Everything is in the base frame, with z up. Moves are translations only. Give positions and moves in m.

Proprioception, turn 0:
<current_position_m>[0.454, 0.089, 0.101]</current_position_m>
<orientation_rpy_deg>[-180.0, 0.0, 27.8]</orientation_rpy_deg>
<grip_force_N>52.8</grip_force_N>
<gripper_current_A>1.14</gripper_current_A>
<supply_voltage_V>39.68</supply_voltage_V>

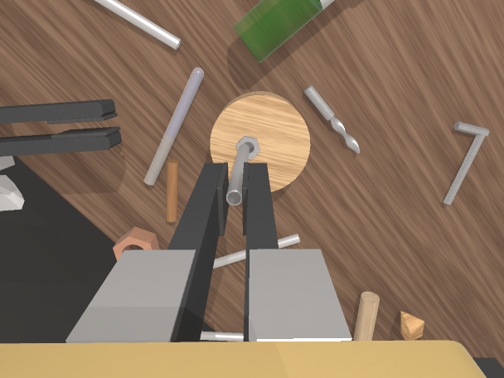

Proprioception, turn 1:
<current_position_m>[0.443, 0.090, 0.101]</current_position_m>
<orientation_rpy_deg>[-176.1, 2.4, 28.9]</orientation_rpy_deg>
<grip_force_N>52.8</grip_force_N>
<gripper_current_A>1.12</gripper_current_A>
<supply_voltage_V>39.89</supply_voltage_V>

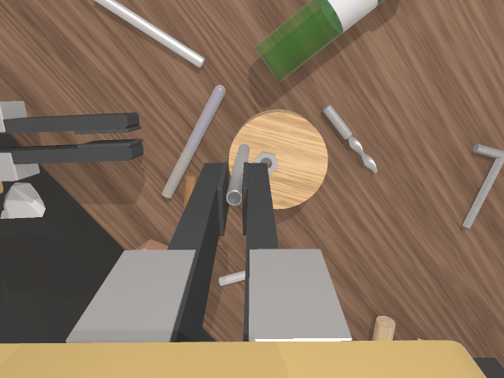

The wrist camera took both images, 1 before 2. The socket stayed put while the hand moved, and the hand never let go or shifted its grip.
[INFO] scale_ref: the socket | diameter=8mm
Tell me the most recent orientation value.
[-176.1, 2.4, 28.9]

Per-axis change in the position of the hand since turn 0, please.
[-0.011, 0.001, 0.000]

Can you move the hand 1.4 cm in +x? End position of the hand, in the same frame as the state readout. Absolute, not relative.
[0.457, 0.090, 0.101]
